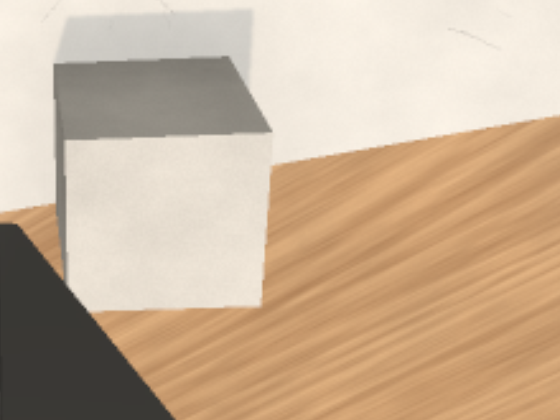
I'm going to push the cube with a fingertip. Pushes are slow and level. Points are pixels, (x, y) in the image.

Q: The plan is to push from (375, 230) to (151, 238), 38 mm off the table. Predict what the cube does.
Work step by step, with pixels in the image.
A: In the image, it goes mostly left.
The center of mass is at (151, 178). Projected to the push's height, it's at (154, 188).
The push's line passes below the center of mass.
Pushing left, below the center of mass, turns it clockwise.
Answer: It slides, and turns clockwise by about 35° (seen from above).
